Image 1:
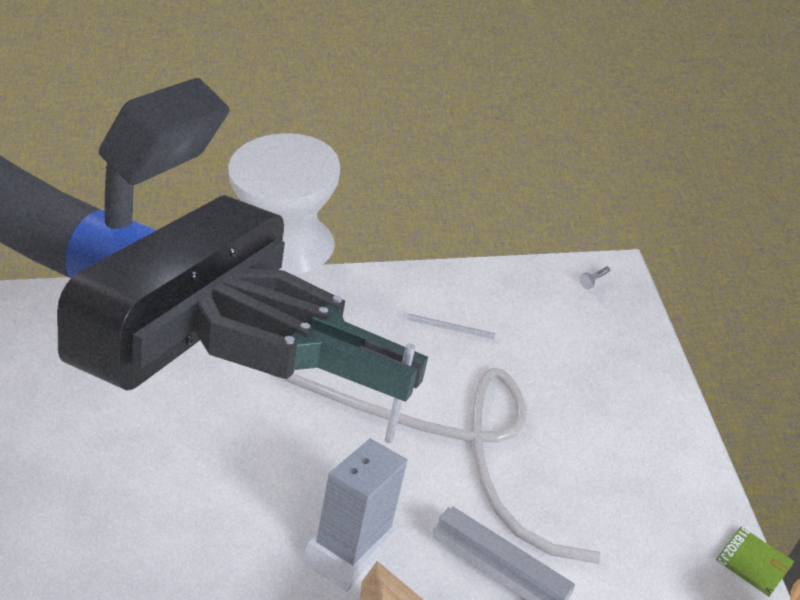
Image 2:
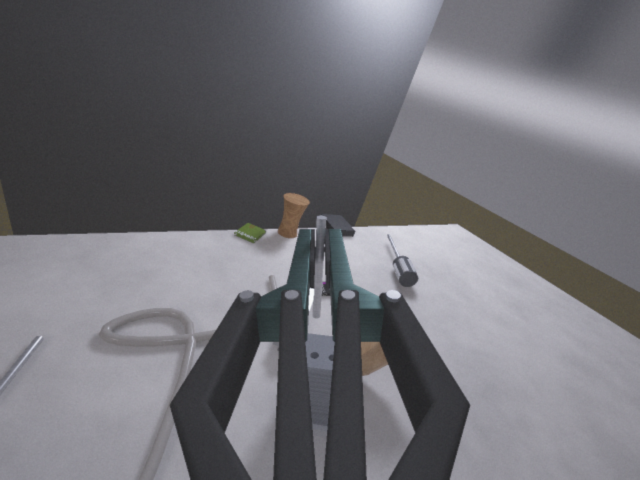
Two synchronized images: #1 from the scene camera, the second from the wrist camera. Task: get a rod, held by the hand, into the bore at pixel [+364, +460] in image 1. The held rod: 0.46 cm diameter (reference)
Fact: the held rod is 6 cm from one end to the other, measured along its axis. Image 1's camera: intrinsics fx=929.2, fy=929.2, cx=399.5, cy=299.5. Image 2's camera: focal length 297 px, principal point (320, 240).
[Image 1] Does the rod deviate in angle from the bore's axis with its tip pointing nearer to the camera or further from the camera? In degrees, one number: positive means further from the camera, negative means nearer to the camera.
2
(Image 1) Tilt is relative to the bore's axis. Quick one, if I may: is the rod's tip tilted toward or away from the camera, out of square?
Away
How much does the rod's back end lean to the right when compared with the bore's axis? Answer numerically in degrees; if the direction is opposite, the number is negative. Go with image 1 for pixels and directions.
0
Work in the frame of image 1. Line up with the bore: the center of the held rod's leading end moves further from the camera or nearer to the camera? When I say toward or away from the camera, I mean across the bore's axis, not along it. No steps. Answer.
Further
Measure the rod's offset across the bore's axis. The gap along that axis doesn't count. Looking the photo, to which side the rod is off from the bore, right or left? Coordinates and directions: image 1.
Right
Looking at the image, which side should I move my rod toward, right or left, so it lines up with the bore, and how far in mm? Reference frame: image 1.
Left, 9.7 mm
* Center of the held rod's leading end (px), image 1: (388, 440)
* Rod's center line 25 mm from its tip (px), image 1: (397, 402)
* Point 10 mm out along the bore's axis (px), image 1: (367, 446)
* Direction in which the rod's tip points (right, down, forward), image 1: [-0.18, 0.82, 0.54]
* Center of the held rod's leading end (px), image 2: (316, 315)
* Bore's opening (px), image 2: (314, 355)
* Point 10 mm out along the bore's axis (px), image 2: (314, 342)
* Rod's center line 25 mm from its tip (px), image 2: (318, 278)
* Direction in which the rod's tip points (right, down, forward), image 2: [-0.05, 0.90, 0.44]
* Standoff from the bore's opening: 1.96 cm
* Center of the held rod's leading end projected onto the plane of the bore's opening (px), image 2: (315, 341)
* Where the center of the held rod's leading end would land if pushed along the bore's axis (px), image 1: (382, 469)
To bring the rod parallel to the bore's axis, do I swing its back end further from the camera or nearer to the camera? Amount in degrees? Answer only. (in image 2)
Nearer, 1°
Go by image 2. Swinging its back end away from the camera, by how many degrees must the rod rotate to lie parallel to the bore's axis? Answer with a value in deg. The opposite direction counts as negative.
-1
